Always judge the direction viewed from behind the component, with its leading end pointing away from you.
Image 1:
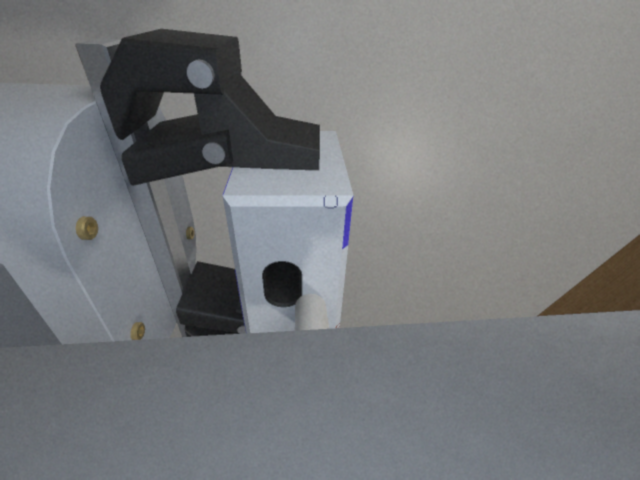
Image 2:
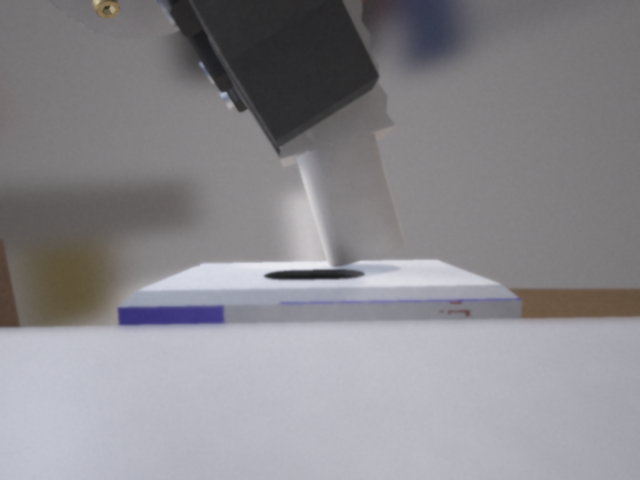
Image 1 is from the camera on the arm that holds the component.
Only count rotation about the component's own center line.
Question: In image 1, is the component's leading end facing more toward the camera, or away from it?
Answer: away
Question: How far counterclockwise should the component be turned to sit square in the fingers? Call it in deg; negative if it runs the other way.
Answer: 0
